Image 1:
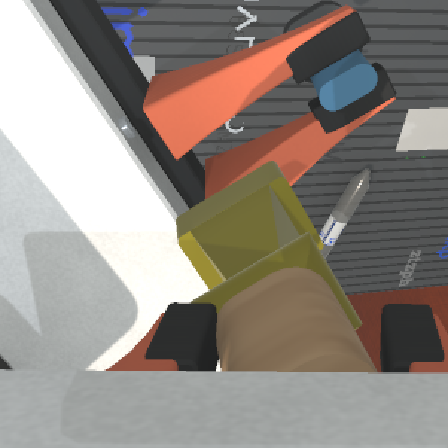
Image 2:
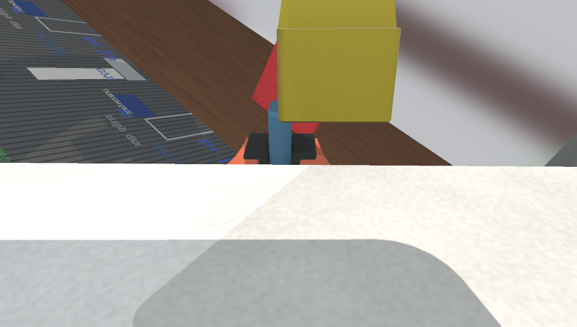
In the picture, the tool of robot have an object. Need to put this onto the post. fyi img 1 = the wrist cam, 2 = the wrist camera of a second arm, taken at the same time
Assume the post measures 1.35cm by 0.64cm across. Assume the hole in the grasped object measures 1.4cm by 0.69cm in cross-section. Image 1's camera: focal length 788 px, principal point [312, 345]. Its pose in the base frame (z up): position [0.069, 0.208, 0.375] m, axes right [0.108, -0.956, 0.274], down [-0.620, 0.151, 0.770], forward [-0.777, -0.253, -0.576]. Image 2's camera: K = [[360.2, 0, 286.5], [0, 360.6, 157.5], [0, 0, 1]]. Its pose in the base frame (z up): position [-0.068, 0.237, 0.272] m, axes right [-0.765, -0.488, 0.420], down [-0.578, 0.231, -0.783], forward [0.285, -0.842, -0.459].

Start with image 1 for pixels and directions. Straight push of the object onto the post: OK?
Not yet. Tilt the object's back end 6° left, pivoting on its leading end. Move the object 28.6 mm right and 19.3 mm toward the camera. Then slide it straight on.

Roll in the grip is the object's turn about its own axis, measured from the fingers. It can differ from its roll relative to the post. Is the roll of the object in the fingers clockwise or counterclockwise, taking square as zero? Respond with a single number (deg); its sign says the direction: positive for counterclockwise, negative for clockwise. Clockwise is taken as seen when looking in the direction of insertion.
29
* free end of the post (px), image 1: [348, 87]
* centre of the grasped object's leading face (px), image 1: [244, 222]
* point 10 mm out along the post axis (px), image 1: [354, 98]
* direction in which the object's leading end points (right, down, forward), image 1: [-0.18, -0.44, 0.88]
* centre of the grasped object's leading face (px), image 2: [328, 103]
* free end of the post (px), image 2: [280, 108]
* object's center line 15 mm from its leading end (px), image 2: [332, 17]
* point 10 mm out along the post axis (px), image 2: [279, 73]
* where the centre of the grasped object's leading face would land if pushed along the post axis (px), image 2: [325, 166]
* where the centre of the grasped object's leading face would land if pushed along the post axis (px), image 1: [243, 201]

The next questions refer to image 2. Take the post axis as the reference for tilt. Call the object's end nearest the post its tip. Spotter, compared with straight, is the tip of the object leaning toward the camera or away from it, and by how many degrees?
Toward the camera, 7°

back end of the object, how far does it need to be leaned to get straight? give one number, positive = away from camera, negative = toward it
-7°
